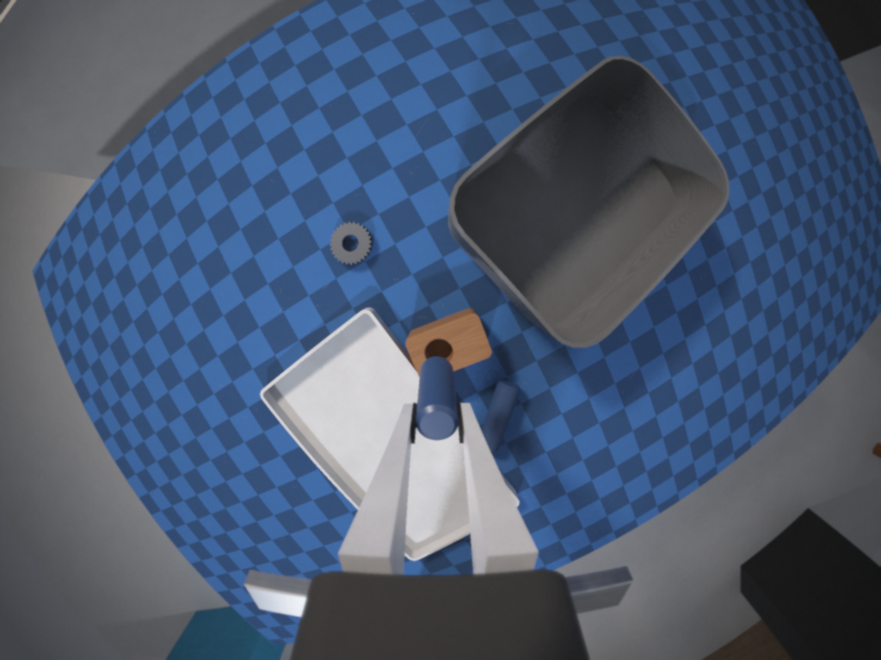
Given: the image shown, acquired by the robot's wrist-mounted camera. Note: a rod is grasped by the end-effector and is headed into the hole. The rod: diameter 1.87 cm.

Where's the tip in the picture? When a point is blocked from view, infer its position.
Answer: x=436, y=370
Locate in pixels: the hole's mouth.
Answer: x=439, y=352
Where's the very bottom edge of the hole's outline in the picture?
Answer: x=439, y=366
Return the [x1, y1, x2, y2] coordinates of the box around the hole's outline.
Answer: [425, 339, 453, 366]
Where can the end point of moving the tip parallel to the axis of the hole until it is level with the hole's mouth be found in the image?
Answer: x=437, y=352
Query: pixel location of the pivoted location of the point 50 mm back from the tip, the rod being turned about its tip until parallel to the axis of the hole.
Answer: x=434, y=401
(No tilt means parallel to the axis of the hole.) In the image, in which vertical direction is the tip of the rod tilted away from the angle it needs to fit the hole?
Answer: Up
